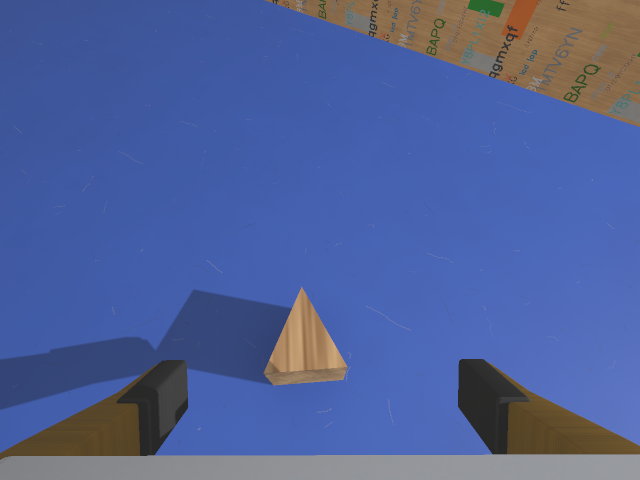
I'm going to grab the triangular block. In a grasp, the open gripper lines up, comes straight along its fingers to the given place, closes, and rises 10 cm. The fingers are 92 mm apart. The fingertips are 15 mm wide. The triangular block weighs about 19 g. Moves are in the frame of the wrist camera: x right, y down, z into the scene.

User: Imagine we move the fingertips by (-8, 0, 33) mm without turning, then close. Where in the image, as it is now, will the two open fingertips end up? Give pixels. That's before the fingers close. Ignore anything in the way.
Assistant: (200, 351) and (408, 350)

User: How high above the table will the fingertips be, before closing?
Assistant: 51 mm

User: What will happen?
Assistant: The fingers miss it, and close on air.
